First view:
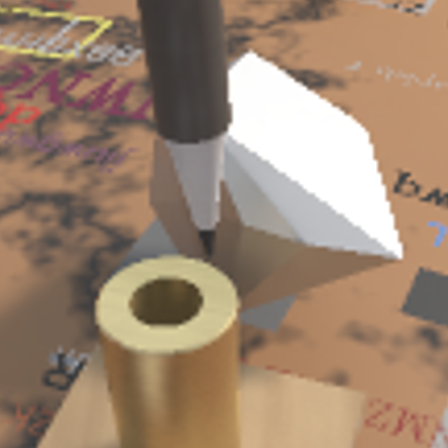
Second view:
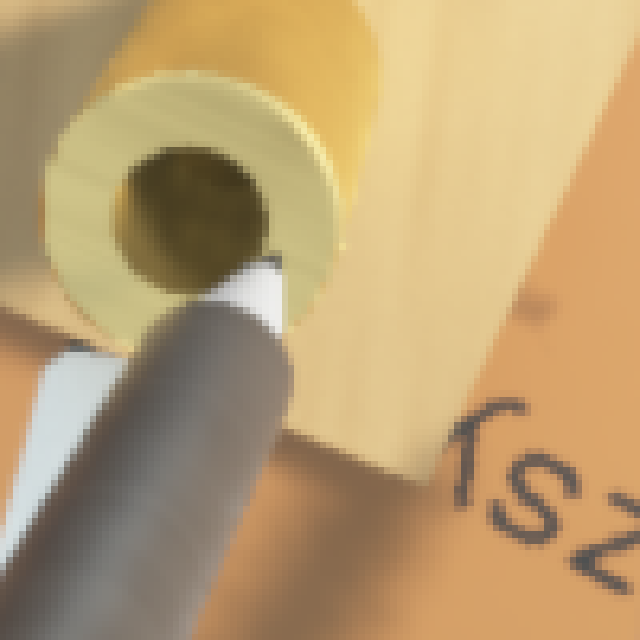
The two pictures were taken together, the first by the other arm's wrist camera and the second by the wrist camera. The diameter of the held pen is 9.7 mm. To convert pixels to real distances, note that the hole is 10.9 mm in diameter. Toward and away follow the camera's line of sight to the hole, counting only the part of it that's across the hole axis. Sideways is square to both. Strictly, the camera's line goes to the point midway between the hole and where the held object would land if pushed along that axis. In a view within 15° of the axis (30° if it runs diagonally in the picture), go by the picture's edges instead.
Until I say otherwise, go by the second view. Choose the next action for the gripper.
Tilt the held pen's back end 3 deg to the right, pivoting on its leading end. Move the held pen 6 mm to the left and 3 mm further from the camera. Then push it straight in.
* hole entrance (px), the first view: (166, 301)
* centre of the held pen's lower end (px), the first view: (209, 254)
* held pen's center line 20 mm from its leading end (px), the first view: (195, 138)
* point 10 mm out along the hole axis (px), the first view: (161, 250)
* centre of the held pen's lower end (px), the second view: (274, 258)
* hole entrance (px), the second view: (189, 221)
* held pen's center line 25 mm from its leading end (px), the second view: (205, 392)
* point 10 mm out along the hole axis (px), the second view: (170, 266)
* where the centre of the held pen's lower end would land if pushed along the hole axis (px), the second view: (286, 220)
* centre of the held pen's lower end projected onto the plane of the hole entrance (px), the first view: (211, 297)
